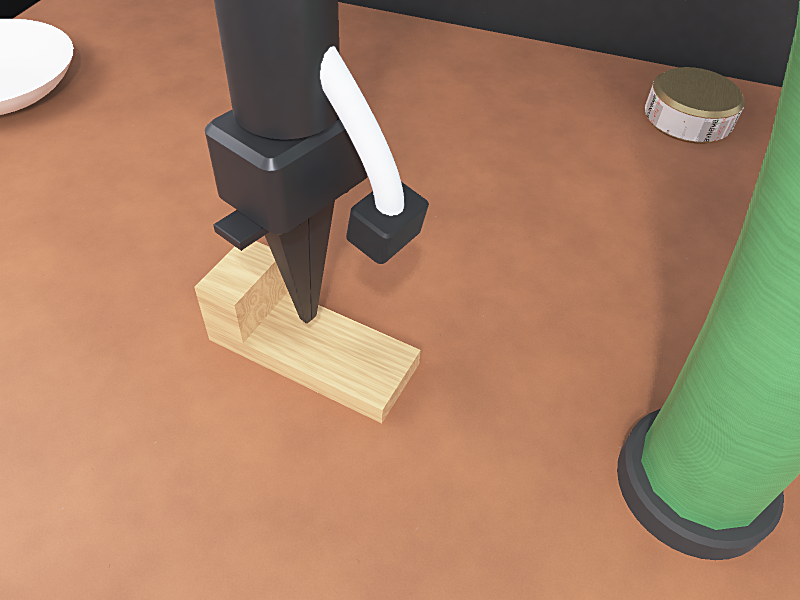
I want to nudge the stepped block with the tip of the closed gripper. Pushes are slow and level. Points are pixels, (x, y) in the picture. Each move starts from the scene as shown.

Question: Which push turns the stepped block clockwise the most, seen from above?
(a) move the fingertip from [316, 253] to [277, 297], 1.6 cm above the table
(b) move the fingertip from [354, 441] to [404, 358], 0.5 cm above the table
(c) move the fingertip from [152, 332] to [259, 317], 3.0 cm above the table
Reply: (c)
